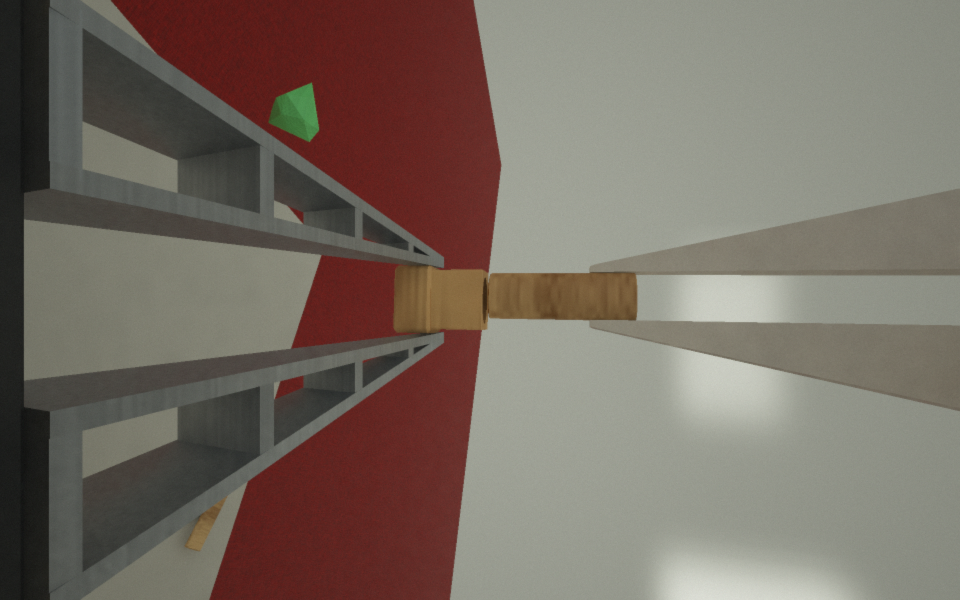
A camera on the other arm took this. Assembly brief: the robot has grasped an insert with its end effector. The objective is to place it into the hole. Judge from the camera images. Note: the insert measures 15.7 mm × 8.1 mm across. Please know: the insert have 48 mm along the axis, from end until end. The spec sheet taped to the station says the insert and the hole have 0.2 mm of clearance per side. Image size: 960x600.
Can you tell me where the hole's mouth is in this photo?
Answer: [484, 300]
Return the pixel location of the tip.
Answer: [489, 295]
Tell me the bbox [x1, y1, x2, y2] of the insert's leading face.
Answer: [487, 273, 492, 318]
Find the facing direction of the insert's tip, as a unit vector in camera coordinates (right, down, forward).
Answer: [-0.98, -0.01, 0.20]
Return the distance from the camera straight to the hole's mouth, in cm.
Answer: 14.8 cm
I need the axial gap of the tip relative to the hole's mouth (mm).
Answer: 1.7 mm
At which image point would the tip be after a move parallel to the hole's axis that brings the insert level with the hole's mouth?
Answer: [484, 295]
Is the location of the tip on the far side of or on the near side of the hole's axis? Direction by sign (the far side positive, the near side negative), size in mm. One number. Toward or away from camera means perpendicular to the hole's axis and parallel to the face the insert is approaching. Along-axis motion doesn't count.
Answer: 0.0
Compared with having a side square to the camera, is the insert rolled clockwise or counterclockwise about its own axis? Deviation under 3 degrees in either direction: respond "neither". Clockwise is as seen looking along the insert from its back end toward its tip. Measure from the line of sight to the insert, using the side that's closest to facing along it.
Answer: Clockwise
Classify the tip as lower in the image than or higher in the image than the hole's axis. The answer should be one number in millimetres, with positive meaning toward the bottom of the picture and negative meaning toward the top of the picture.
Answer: -1.7
